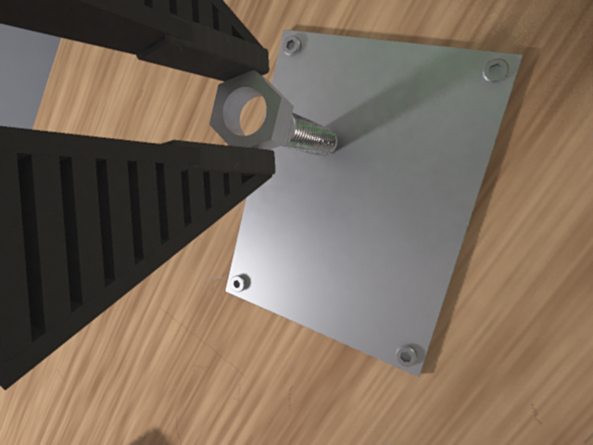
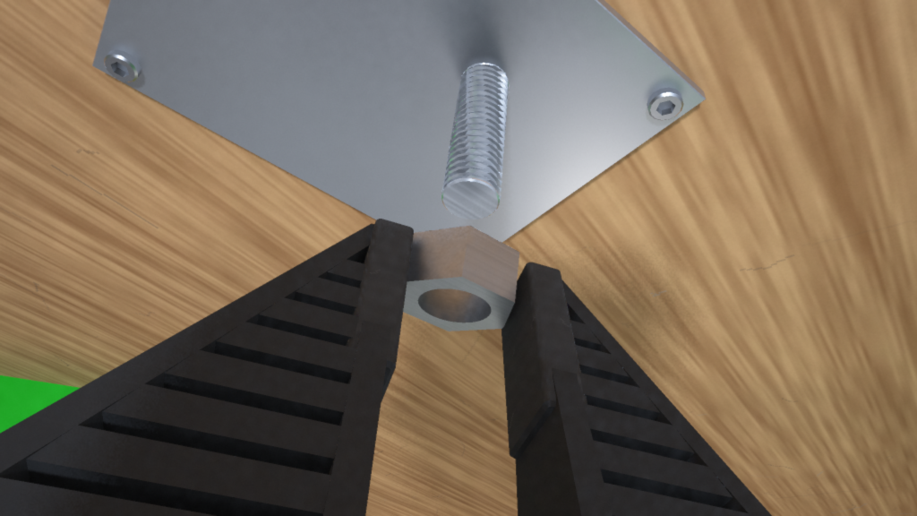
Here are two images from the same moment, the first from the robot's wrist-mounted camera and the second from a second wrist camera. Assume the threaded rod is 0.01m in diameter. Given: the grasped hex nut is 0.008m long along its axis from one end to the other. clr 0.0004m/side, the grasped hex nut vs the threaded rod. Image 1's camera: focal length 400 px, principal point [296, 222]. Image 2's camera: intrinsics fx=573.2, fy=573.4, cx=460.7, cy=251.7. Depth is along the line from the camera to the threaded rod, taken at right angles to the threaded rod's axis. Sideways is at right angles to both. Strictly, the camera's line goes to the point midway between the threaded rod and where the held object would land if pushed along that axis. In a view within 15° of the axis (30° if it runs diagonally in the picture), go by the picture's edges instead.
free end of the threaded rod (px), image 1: [279, 126]
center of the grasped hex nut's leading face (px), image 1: [259, 119]
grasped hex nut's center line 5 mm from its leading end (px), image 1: [250, 114]
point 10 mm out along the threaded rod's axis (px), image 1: [259, 120]
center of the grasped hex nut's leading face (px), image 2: [462, 256]
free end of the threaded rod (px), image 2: [470, 201]
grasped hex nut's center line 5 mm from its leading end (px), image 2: [457, 285]
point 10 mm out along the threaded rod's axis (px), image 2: [464, 248]
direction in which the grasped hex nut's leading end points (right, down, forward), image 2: [0.14, -0.84, 0.52]
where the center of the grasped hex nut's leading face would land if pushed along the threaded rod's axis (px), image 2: [468, 203]
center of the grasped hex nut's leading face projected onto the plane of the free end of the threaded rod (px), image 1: [281, 126]

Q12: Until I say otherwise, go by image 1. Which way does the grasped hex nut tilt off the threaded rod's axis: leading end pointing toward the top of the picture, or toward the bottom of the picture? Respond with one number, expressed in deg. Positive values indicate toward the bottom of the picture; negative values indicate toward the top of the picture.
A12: 3

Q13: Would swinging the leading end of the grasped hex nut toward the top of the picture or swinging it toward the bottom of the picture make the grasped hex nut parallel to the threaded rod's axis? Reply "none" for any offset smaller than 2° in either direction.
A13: up

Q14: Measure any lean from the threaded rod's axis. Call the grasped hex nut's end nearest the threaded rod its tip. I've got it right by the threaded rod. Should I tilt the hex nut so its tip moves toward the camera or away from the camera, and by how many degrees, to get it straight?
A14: Tip toward the camera, 7°

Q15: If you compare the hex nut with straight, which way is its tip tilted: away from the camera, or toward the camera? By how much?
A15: Away from the camera, 7 degrees

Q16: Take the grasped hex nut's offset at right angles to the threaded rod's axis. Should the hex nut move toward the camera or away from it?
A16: away

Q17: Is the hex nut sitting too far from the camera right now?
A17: No
